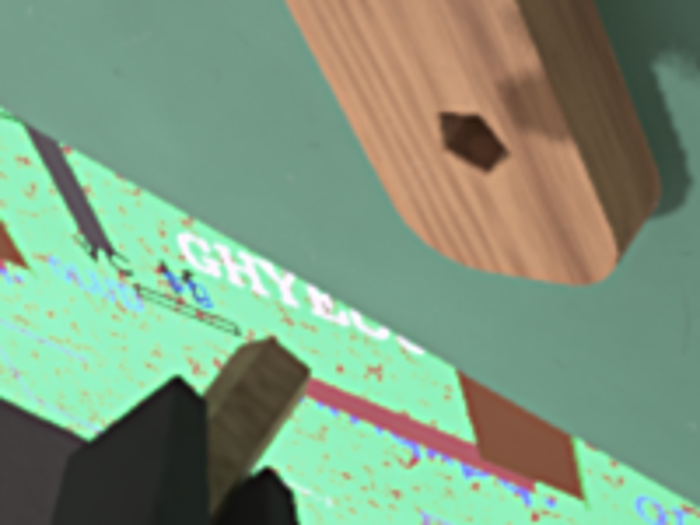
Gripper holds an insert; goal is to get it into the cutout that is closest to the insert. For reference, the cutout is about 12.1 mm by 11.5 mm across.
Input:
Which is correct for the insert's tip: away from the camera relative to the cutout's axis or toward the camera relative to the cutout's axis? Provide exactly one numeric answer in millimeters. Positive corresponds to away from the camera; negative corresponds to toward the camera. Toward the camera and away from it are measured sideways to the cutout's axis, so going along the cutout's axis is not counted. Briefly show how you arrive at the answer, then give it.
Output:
Leading end at [278, 364], cutout at [471, 142]
Gap along the axis ≈ 44.5 mm
Pushed straight in, it lands at [450, 141]
Its miss has a component of 12.1 px away from the camera
Scale that way ≈ 3.95 px/mm
Offset = 12.1 / 3.95 = 3.1 mm
So: 3.1

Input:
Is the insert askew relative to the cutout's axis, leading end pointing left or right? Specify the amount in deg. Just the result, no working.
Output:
2 deg left

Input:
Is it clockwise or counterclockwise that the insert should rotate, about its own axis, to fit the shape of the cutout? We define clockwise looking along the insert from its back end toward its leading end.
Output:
Clockwise

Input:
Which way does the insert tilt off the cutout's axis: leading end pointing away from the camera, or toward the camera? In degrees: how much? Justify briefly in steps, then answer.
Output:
Leading end at [278, 364]
10 mm back along its center line: [240, 416]
If it were straight, that would be at [235, 419]
The difference has a component of 4.6 px toward the camera
At about 2.63 px/mm, that's 4.6 / 2.63 = 1.7 mm
Its back end leans asin(1.7 / 10) = 10° that way, so its leading end points away from the camera
So: 10 deg away

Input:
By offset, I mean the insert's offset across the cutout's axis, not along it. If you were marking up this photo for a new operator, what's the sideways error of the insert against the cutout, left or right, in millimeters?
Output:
Left, 2.4 mm

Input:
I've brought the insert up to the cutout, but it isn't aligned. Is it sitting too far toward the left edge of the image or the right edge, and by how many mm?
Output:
The left edge, 2.4 mm

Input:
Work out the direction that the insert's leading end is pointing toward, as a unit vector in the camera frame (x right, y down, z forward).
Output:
[0.52, -0.68, 0.53]
